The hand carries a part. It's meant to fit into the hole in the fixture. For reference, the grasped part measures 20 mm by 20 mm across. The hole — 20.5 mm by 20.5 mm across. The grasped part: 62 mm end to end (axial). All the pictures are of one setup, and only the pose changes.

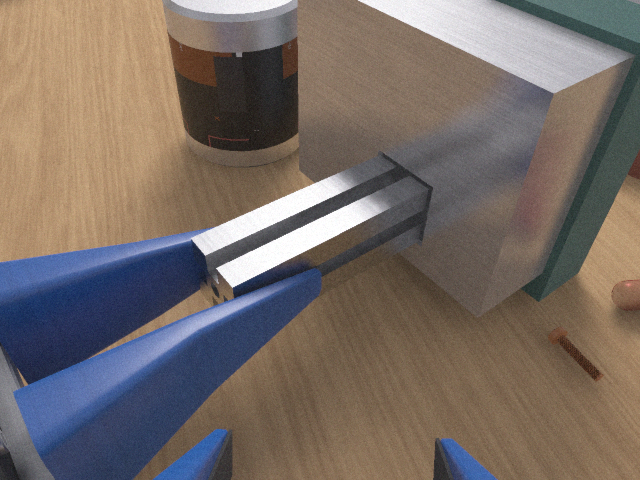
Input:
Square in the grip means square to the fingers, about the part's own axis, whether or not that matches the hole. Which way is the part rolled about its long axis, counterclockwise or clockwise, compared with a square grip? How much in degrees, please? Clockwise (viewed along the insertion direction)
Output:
0°
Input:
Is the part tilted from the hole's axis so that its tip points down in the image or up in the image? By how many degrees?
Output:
0°
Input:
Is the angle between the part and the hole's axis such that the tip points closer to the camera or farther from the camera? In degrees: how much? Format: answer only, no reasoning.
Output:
0°
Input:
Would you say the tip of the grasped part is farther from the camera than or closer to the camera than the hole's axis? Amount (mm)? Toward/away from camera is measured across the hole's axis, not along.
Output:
Farther, 0.1 mm
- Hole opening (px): (400, 198)
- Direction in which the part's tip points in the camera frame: [0.80, -0.40, 0.45]
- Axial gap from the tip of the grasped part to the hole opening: 0.2 mm

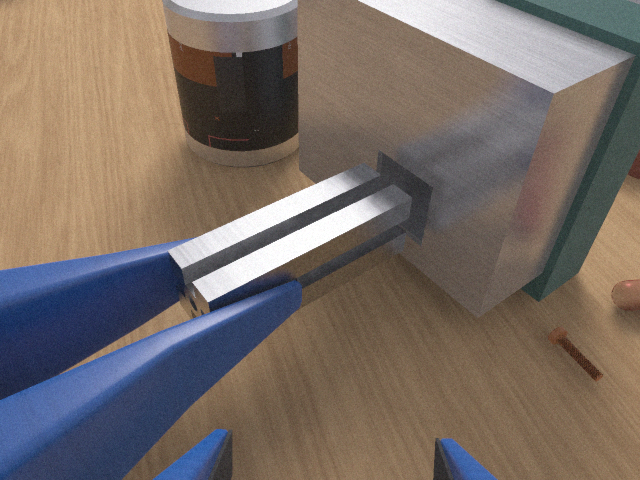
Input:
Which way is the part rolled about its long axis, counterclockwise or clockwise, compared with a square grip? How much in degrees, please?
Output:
0°
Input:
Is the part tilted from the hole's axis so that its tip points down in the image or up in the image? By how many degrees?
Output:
0°
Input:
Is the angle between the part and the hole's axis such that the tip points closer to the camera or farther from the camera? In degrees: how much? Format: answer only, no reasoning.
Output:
0°
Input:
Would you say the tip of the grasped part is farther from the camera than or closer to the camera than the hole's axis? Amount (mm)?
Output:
0.0 mm
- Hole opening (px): (400, 198)
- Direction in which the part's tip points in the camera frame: [0.80, -0.40, 0.45]
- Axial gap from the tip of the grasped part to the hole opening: 6.5 mm

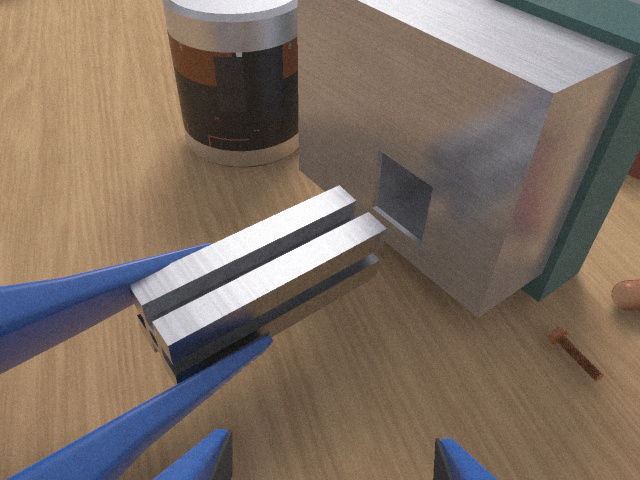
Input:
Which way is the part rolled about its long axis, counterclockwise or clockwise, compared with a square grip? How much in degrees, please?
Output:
Counterclockwise, 21°
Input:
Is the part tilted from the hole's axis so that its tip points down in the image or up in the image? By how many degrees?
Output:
0°
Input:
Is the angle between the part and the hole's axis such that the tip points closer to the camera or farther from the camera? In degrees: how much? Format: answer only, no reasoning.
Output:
0°
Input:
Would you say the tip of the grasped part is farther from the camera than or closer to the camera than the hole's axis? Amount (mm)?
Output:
Closer, 0.1 mm
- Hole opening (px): (400, 198)
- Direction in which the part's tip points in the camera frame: [0.79, -0.41, 0.45]
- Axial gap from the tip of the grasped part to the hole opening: 18.2 mm

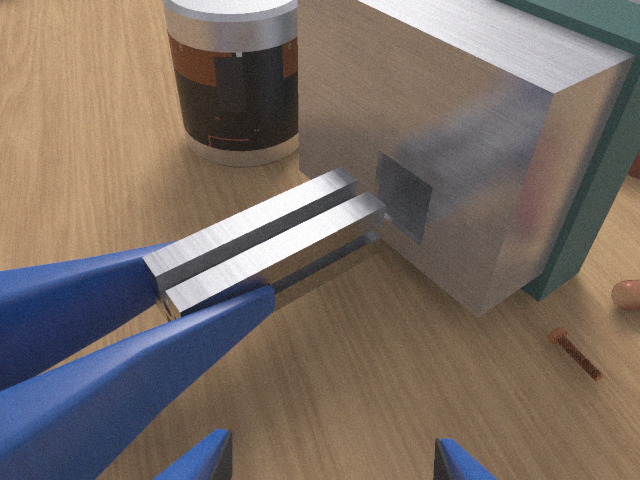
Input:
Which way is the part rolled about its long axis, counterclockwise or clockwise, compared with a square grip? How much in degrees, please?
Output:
Clockwise, 4°
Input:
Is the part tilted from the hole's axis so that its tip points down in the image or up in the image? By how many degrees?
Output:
Up, 1°
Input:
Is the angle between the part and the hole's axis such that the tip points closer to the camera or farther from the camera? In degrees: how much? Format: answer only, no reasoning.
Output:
Closer, 1°
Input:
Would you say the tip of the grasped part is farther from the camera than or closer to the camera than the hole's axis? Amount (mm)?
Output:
Farther, 5.1 mm
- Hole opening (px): (400, 198)
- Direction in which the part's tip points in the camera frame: [0.80, -0.42, 0.43]
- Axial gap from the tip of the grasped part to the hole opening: 11.4 mm

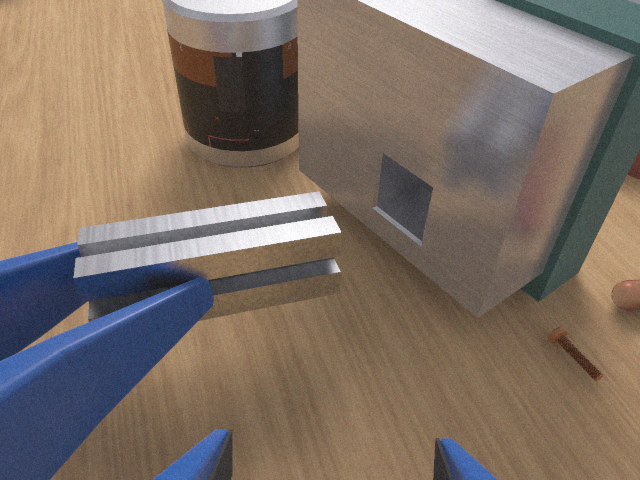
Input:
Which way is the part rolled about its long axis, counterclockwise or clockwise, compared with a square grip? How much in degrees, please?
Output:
Clockwise, 3°
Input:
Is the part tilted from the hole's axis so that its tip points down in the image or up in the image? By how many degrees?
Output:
Down, 17°
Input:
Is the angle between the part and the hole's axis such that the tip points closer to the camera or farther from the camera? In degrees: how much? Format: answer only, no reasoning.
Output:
Closer, 13°
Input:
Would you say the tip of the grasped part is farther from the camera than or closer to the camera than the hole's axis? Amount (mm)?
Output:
Closer, 2.6 mm
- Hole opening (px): (400, 198)
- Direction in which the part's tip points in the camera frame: [0.96, -0.17, 0.22]
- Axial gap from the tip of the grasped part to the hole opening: 29.0 mm

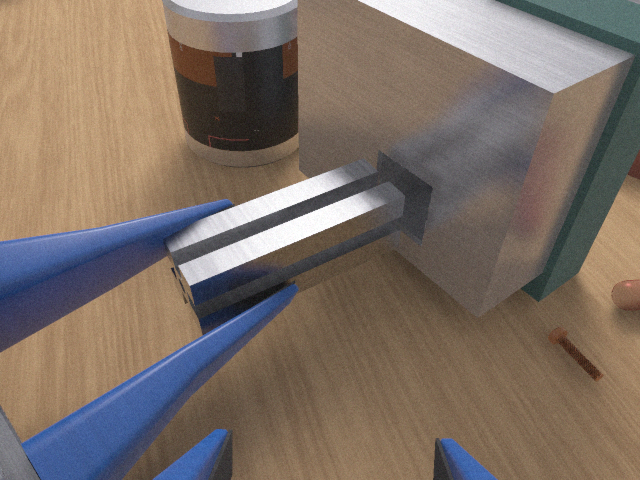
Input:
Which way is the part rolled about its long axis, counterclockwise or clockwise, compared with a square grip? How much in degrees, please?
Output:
Counterclockwise, 23°
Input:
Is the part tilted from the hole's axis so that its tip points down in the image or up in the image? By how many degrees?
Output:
Down, 4°
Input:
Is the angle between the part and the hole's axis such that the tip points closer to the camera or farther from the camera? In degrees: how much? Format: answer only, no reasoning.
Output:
Closer, 6°
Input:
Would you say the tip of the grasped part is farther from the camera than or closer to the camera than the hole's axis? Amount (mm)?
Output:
Farther, 1.4 mm
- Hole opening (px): (400, 198)
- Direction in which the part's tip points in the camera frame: [0.86, -0.36, 0.36]
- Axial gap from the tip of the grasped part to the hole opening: 5.8 mm

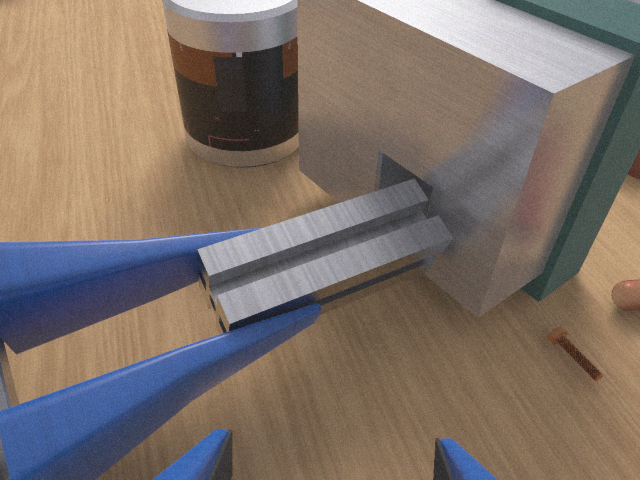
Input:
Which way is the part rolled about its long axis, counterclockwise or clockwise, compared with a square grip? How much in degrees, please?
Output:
0°
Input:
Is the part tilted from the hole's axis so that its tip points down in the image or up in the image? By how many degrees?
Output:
Down, 7°
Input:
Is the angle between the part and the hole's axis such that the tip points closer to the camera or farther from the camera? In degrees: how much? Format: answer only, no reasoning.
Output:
Closer, 5°
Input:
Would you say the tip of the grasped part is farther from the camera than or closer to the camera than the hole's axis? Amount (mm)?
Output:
Closer, 7.2 mm
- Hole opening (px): (400, 198)
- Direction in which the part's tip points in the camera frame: [0.88, -0.31, 0.36]
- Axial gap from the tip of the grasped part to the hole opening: 3.3 mm

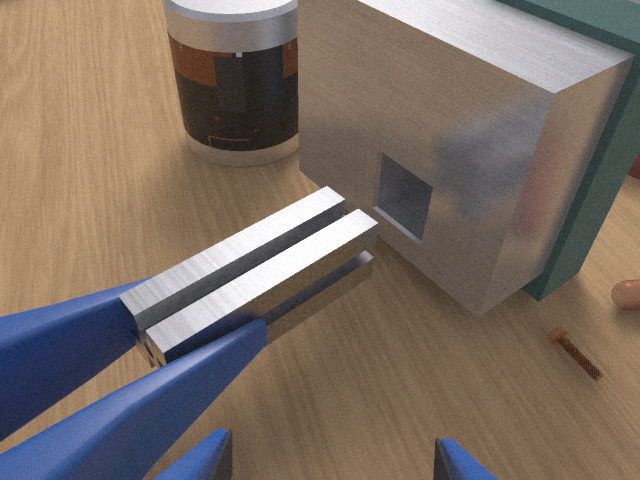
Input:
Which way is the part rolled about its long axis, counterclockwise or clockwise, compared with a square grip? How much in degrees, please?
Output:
0°
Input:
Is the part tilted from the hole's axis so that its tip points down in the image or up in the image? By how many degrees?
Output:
Up, 3°
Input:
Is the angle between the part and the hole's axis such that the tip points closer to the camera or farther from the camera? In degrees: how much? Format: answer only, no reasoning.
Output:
Farther, 2°
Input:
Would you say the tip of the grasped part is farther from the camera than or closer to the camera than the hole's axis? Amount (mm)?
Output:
Closer, 0.6 mm
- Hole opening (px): (400, 198)
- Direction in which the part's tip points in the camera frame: [0.76, -0.44, 0.48]
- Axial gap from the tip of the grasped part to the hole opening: 20.9 mm
